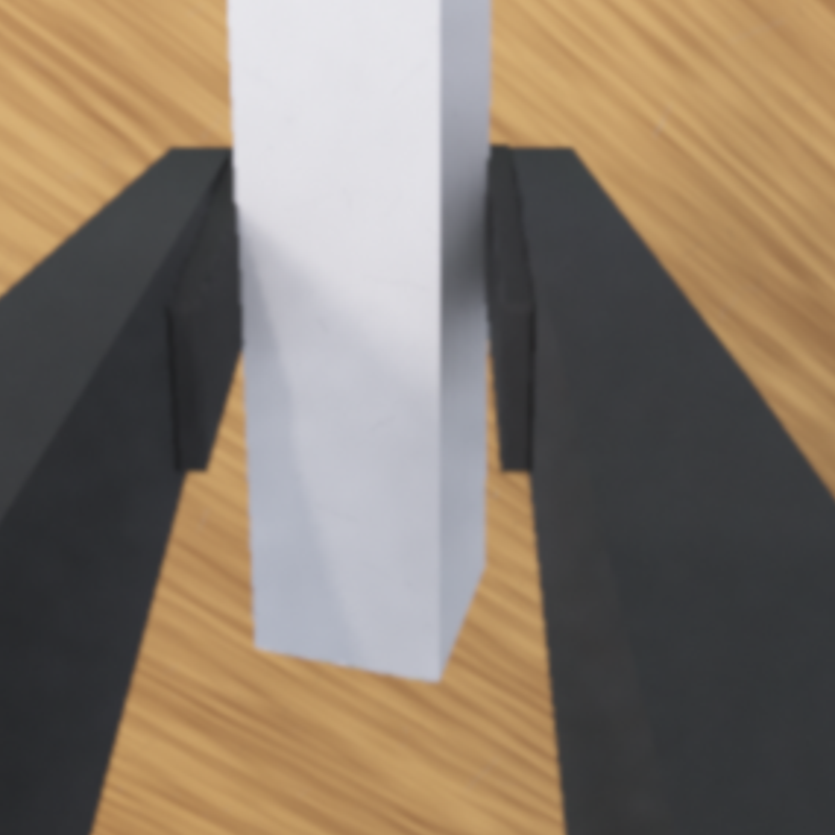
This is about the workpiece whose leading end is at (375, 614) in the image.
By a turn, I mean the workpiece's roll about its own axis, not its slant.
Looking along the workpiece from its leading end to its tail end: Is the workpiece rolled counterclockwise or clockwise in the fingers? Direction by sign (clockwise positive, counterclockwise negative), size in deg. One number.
-15.4

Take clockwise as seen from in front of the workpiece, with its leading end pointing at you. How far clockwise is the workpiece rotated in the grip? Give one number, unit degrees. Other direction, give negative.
-15.4
